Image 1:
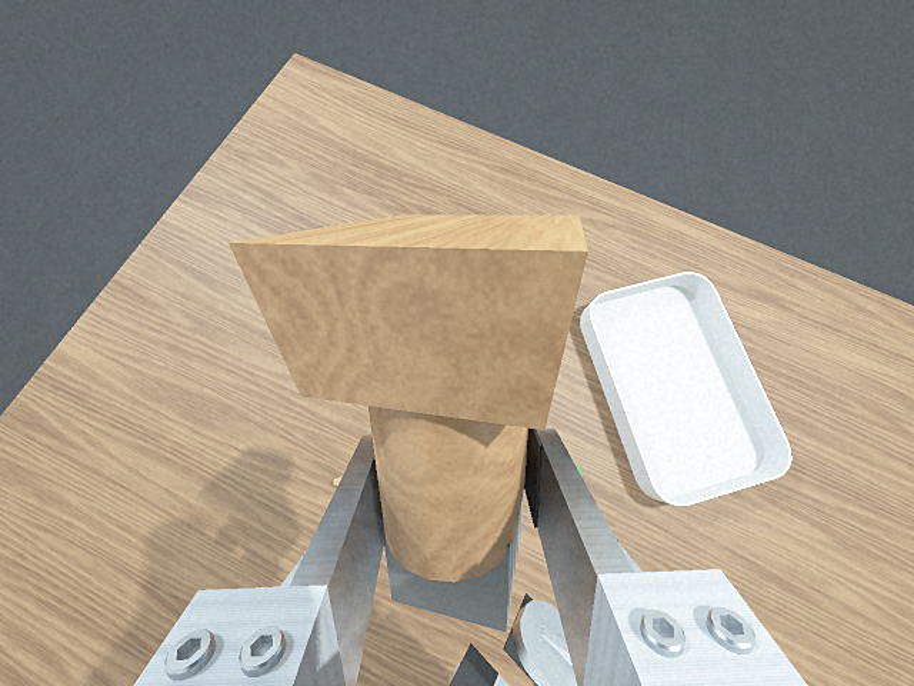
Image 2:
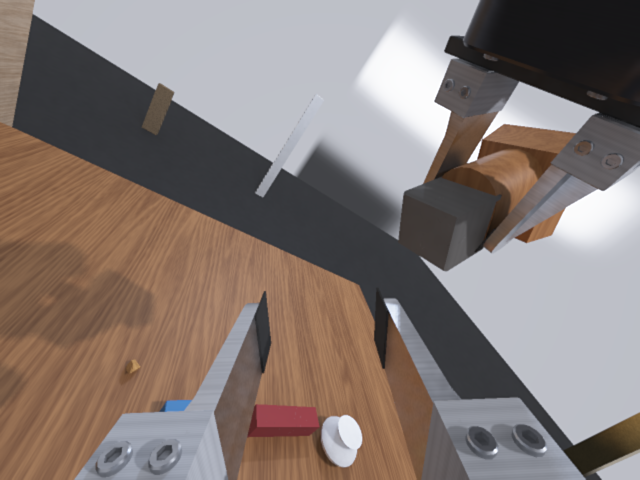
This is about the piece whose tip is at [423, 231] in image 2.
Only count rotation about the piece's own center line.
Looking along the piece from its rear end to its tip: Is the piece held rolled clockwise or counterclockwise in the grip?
Clockwise
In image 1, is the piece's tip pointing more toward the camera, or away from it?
Away
